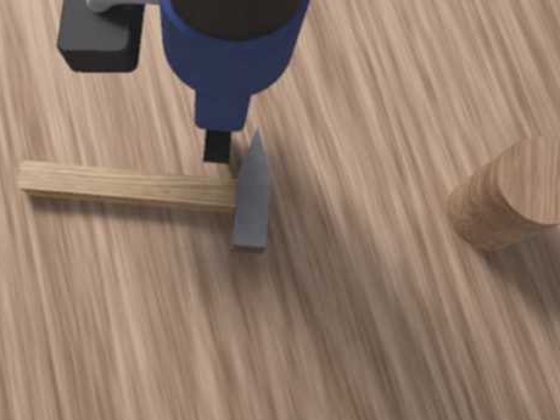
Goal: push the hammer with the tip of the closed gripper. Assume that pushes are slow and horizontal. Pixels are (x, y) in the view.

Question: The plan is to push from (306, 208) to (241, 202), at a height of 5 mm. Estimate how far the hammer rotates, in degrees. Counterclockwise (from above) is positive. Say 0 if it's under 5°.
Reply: 0
